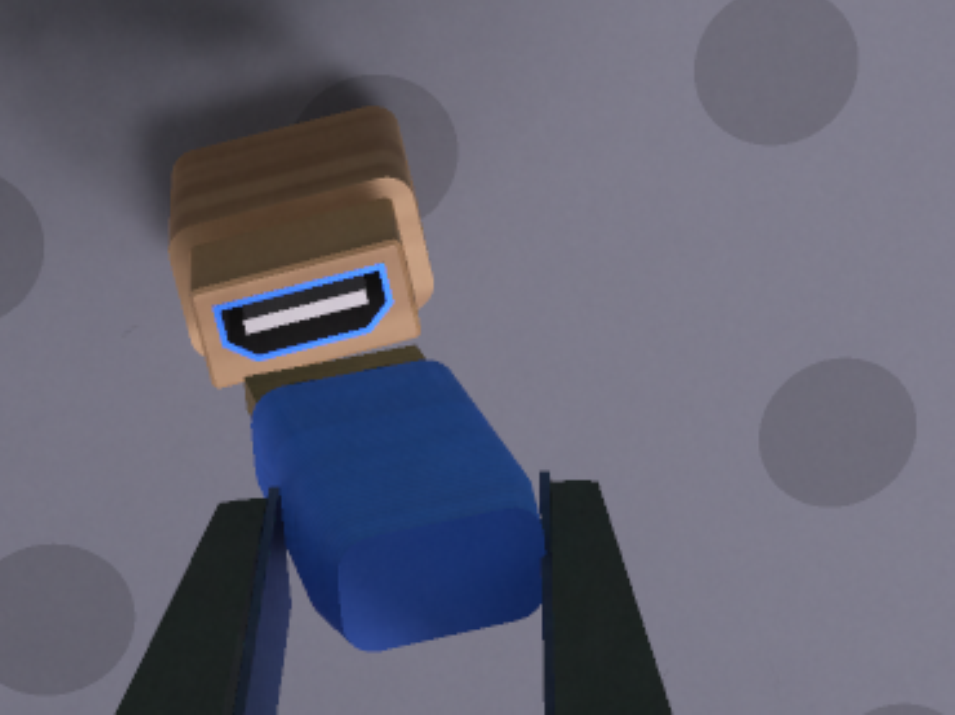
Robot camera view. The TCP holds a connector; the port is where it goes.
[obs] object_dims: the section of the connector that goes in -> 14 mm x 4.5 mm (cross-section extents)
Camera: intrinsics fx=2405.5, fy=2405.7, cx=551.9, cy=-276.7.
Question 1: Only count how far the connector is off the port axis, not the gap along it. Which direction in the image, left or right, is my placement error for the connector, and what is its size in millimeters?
Right, 2 mm
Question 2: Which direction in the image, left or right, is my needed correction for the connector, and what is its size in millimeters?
Left, 2 mm
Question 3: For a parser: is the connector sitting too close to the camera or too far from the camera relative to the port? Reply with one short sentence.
It is too close to the camera.
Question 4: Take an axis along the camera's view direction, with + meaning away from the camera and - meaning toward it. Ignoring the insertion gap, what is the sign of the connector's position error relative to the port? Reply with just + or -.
-
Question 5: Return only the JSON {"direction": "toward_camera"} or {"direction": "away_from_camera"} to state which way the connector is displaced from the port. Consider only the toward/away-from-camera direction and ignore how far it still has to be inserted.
{"direction": "toward_camera"}
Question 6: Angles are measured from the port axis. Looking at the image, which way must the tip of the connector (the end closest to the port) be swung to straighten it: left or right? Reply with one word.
right
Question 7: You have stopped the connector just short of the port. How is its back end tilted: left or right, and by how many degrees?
Right, 9°
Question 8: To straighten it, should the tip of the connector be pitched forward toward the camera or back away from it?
The tip should be pitched forward toward the camera.
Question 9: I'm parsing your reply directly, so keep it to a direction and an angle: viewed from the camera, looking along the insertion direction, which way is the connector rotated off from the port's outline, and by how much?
clockwise 8°
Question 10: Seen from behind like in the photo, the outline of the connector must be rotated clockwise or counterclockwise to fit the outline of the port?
counterclockwise
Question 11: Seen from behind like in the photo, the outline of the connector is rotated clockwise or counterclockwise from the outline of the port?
clockwise
